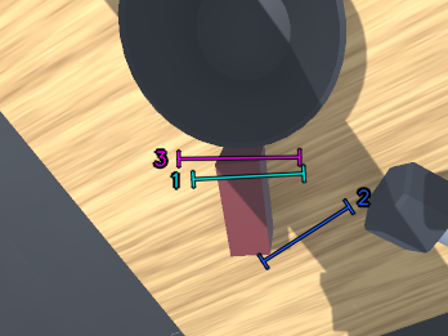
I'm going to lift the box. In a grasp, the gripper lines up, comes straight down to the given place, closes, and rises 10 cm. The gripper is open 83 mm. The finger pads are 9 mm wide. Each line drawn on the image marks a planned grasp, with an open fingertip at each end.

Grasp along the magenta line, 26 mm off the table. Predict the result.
It's held firmly, and lifts cleanly.
